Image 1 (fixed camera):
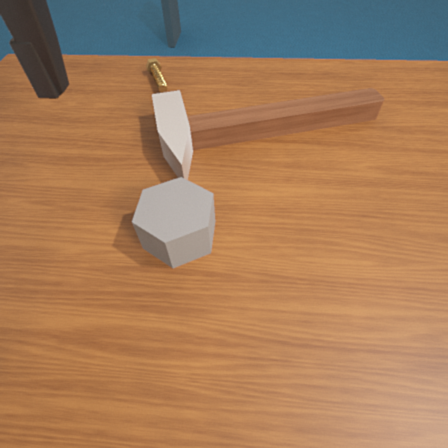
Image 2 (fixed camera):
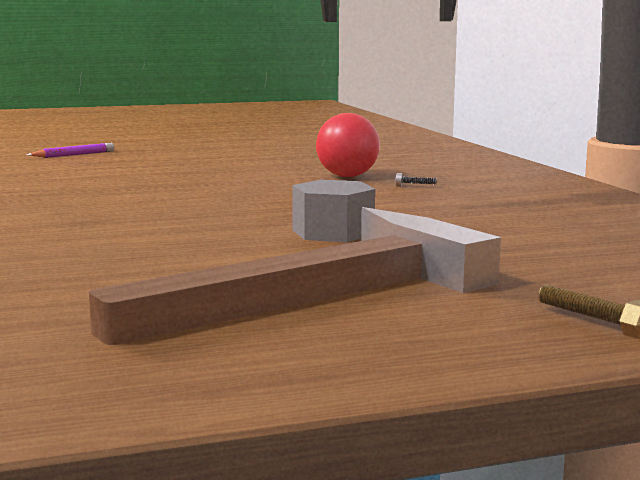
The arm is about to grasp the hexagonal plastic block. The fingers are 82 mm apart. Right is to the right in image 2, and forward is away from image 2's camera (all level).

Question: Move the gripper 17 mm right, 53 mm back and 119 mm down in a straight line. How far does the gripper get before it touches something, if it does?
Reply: About 118 mm
